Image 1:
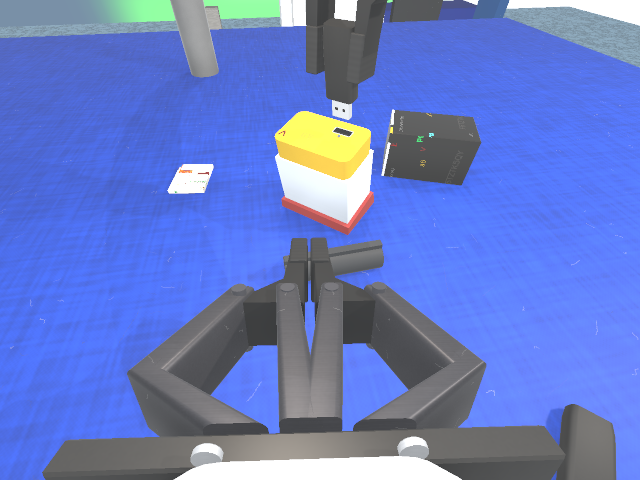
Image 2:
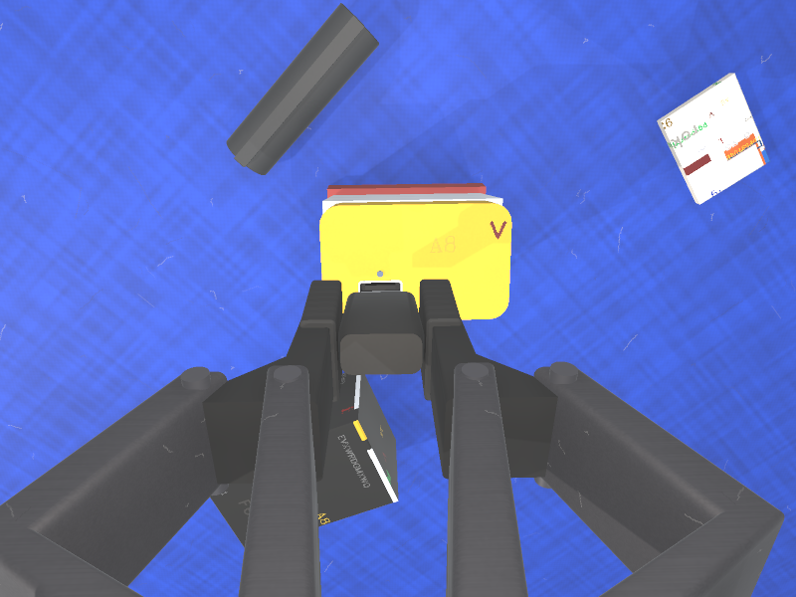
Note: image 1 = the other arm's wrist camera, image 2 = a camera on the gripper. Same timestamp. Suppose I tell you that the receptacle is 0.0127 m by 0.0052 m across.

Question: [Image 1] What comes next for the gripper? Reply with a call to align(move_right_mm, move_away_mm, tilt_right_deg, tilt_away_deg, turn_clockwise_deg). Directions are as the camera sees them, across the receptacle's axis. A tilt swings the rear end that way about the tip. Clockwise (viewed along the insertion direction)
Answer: align(0.3, 0.1, 0, 0, -1)
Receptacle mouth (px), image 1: (342, 131)
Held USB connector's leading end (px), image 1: (342, 116)
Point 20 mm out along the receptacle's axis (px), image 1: (342, 103)
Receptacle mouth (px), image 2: (380, 290)
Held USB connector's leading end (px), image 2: (381, 298)
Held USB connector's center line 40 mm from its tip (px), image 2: (381, 340)
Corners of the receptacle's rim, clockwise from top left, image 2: (360, 283), (400, 282), (400, 298), (360, 299)
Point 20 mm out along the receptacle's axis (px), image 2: (380, 306)
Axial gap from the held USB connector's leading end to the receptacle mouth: 11.5 mm
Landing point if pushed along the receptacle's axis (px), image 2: (381, 290)
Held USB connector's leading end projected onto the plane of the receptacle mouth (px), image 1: (342, 132)
